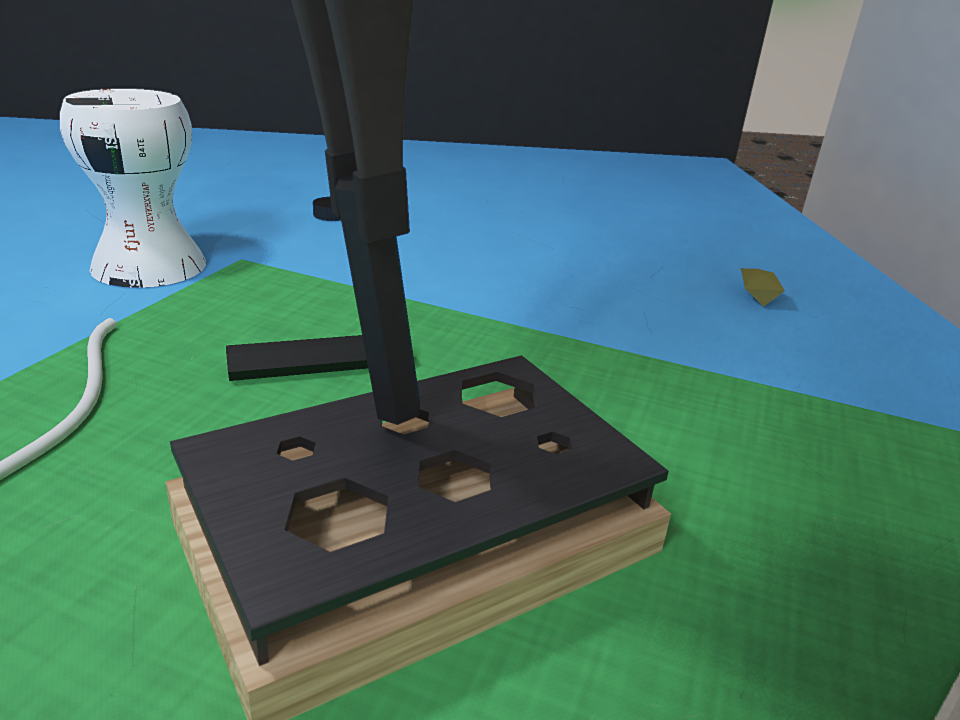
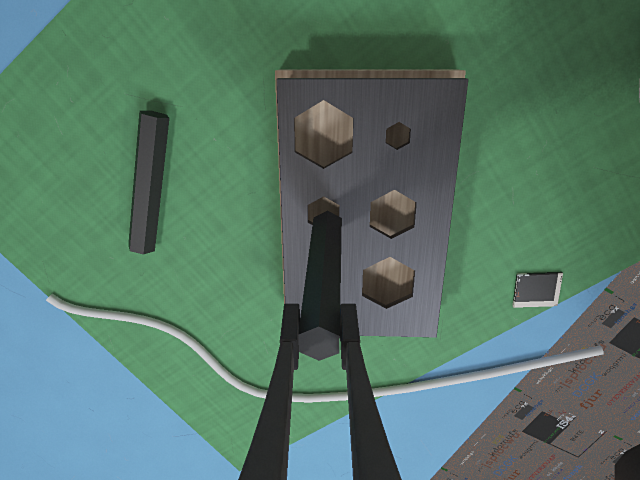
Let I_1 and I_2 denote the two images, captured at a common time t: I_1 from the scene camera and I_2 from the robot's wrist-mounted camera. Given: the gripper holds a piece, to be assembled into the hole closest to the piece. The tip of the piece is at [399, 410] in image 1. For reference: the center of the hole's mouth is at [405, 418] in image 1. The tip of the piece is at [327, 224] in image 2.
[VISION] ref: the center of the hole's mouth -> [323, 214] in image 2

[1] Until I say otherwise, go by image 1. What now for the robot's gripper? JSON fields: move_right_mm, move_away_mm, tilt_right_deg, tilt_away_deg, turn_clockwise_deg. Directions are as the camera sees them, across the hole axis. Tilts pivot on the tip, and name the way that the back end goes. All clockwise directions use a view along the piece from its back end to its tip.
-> {"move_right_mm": 2.5, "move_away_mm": 4.2, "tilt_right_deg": 8, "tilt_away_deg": 4, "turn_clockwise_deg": 0}
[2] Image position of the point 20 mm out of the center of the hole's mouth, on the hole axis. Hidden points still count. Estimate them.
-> [406, 376]
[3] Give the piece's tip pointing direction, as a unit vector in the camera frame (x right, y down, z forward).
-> [0.07, 0.83, 0.55]
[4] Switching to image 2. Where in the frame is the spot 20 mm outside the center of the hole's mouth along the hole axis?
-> [322, 226]
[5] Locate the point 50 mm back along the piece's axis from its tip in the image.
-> [323, 277]
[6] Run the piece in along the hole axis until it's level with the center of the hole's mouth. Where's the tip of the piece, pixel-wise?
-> [327, 220]
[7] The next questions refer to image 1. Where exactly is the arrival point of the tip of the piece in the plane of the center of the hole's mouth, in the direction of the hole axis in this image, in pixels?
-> [398, 424]
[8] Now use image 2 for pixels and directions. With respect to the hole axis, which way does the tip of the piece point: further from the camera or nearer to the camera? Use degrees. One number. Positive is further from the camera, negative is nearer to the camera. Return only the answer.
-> -9
